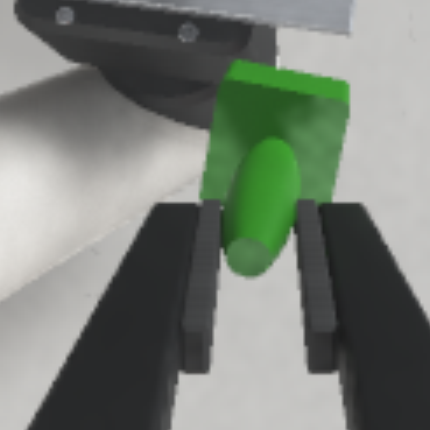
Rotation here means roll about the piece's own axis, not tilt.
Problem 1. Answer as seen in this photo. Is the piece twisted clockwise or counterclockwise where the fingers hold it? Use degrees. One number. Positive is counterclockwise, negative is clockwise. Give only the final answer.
-10

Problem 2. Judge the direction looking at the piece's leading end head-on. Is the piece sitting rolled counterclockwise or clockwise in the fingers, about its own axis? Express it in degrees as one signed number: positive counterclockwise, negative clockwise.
10
